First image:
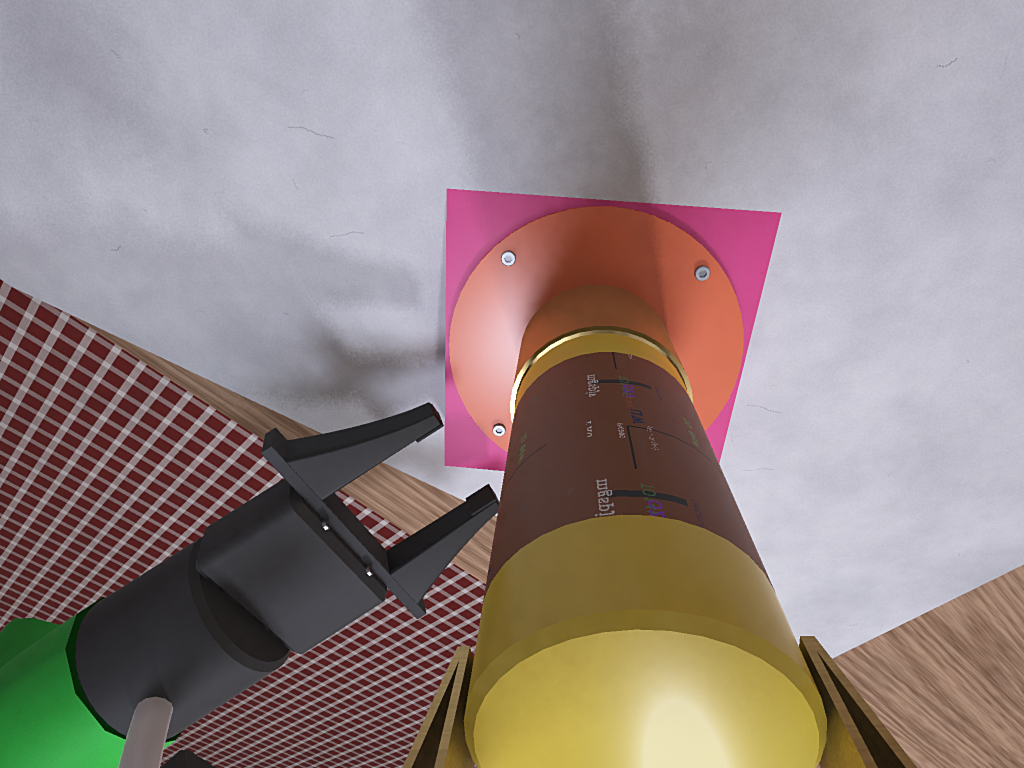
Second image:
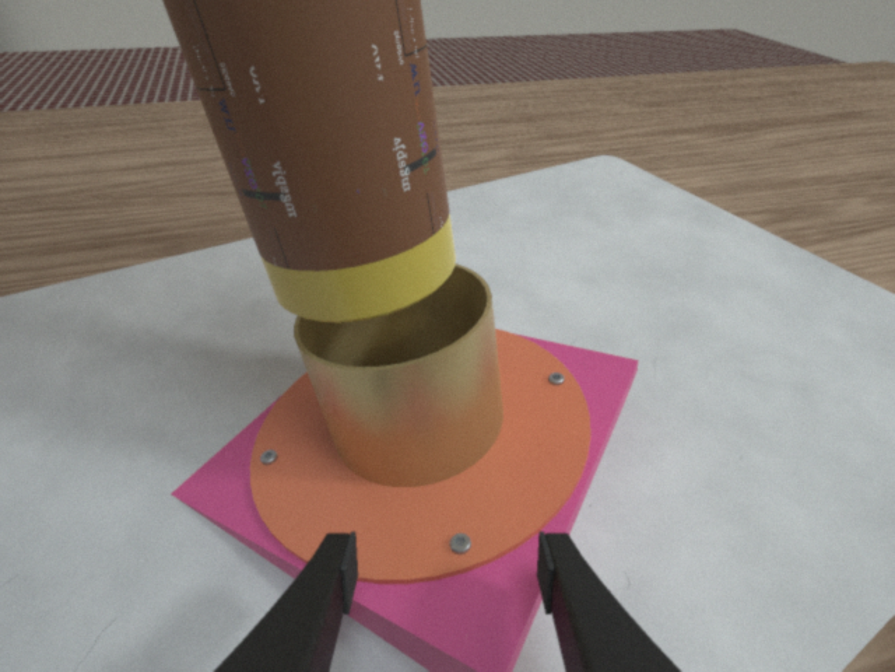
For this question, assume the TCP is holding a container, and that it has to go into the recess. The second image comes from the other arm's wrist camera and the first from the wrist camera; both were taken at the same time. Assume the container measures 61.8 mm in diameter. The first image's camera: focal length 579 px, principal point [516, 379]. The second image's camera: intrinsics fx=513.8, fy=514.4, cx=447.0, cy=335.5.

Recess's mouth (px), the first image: [600, 411]
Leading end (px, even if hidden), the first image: [600, 411]
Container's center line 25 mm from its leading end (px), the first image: [604, 447]
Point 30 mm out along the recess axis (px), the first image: [605, 452]
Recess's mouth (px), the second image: [392, 306]
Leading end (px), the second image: [367, 274]
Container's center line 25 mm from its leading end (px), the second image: [349, 204]
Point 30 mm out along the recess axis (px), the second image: [374, 227]
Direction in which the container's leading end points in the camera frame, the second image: [0.13, 0.81, 0.58]
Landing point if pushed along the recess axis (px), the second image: [375, 305]
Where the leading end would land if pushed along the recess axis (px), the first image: [598, 395]
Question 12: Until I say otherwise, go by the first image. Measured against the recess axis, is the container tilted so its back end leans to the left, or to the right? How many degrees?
0.0°
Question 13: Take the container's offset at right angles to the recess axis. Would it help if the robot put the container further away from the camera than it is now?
Yes
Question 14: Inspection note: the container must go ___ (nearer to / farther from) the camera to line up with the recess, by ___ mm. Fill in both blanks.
Farther from, 6.8 mm
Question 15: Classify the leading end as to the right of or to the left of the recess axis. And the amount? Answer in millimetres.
0.1 mm left
